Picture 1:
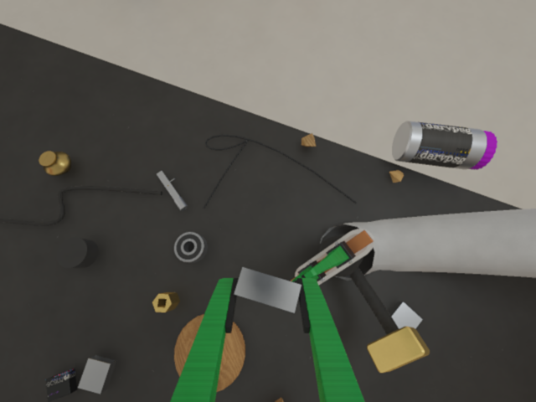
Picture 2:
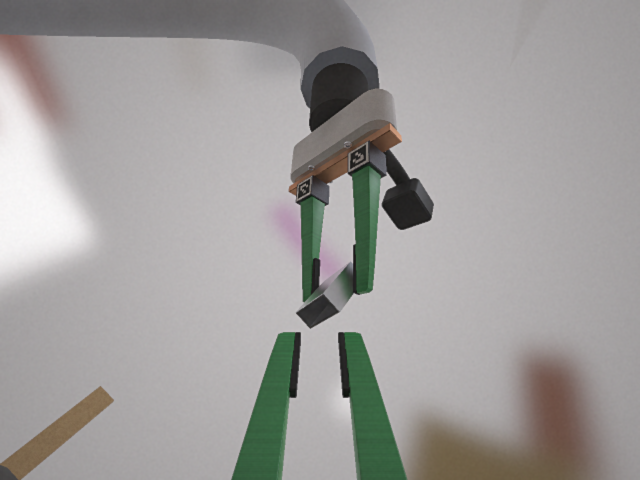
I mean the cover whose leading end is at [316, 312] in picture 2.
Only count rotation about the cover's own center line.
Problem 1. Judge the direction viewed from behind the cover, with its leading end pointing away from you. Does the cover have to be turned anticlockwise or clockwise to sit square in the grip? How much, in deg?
16° anticlockwise

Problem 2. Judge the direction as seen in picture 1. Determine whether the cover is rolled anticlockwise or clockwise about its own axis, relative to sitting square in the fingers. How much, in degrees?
16° clockwise

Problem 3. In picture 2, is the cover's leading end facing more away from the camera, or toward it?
toward

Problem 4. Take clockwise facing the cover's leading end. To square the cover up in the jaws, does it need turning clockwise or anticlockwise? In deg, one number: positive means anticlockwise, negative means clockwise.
-16
